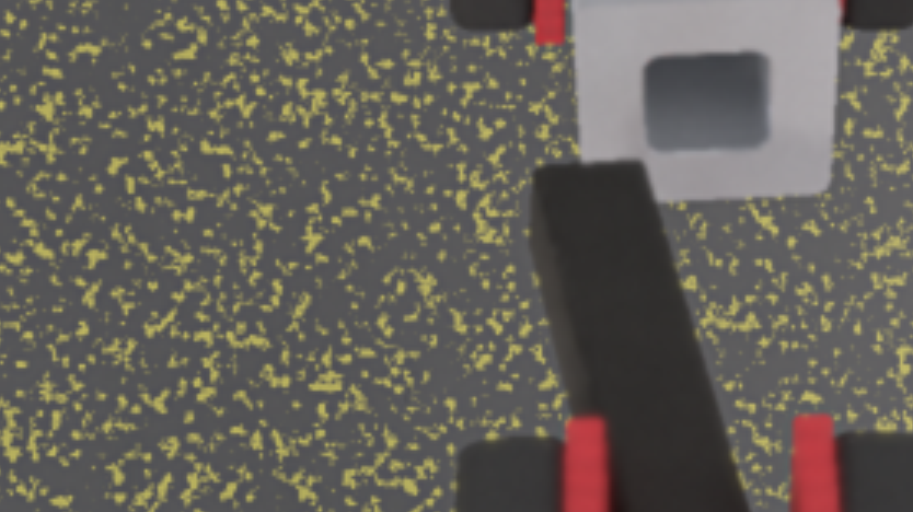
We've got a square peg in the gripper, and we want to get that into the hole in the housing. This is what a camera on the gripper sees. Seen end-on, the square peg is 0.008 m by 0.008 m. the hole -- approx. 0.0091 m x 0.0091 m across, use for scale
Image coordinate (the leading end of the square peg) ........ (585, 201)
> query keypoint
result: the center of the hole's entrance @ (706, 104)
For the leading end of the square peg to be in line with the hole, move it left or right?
Right
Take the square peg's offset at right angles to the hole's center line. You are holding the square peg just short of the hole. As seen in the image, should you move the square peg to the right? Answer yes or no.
Yes
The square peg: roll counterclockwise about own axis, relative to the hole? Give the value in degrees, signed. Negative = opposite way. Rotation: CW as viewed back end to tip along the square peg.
-6
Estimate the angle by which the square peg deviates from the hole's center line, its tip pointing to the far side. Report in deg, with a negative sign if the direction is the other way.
0
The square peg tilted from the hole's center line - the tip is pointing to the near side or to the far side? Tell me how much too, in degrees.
0 degrees
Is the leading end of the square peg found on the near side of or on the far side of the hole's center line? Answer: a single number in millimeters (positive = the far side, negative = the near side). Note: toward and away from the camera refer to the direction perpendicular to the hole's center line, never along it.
0.6
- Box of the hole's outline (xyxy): [642, 52, 770, 155]
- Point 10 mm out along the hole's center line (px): (716, 200)
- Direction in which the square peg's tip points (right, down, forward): [-0.21, -0.77, 0.60]
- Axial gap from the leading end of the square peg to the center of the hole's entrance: 8.5 mm
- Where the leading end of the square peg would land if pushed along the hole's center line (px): (581, 120)
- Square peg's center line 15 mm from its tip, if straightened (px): (593, 358)
